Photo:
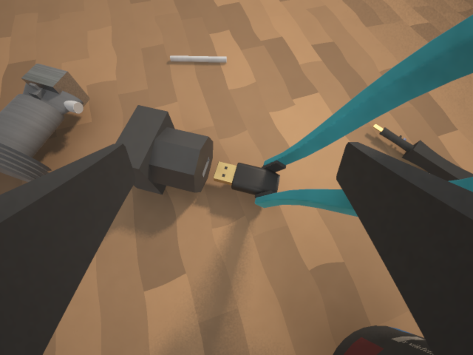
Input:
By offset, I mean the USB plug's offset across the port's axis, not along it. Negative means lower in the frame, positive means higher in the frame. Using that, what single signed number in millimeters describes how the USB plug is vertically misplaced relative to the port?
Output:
-1.1 mm
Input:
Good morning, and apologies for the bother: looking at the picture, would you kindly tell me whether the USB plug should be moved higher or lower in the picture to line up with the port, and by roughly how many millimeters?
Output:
Higher, by 1.1 mm
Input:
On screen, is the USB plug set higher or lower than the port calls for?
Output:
lower
